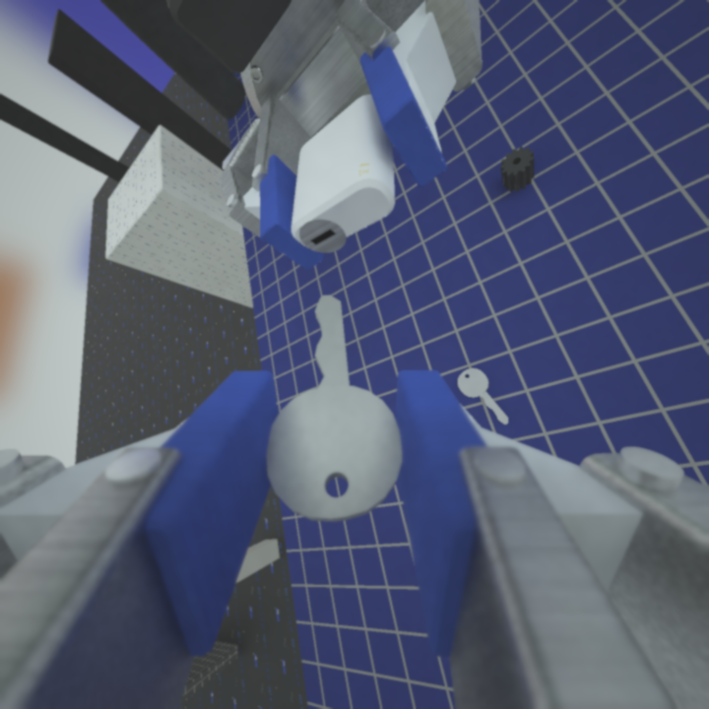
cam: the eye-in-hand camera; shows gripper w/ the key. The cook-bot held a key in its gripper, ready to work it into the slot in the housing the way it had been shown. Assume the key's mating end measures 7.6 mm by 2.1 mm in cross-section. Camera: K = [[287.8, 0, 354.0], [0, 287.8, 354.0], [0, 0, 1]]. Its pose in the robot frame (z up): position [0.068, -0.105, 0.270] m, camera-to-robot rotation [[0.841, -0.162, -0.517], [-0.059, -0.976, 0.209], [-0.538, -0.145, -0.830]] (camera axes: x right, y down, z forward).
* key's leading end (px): (326, 298)
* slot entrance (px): (322, 237)
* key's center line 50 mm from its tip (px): (337, 495)
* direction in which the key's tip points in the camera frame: [-0.10, -0.78, 0.62]
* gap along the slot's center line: 19 mm
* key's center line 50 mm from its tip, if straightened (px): (314, 500)
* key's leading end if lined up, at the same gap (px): (318, 295)
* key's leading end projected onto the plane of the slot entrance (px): (329, 240)
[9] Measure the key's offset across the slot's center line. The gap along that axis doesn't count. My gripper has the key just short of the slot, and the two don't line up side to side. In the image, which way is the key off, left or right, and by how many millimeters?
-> Right, 2 mm
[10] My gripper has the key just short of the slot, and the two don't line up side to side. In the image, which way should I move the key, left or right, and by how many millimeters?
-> Left, 2 mm
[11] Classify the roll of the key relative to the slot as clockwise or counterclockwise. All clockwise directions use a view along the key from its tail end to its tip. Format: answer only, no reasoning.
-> clockwise
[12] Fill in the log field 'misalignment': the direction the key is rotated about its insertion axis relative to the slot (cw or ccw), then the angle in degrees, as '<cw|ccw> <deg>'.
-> cw 36
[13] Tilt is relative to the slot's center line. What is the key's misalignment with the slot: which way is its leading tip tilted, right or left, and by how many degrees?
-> Left, 4 degrees
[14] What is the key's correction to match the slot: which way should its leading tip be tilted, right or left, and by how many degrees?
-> Right, 4 degrees
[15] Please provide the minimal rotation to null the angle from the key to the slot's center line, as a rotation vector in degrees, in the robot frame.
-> [13, -2, -16]
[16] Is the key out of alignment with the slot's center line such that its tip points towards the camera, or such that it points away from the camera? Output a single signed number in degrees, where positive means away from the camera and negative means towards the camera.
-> 20
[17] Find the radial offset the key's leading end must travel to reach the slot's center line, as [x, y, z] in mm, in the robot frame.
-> [-0.8, 0.3, 2.2]
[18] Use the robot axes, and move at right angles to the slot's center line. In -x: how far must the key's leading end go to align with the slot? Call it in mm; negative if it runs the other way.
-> 1
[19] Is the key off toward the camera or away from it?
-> away
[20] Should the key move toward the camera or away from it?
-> toward
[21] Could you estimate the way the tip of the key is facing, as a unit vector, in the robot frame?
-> [-0.28, 0.90, -0.35]
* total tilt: 21°
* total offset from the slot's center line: 2 mm
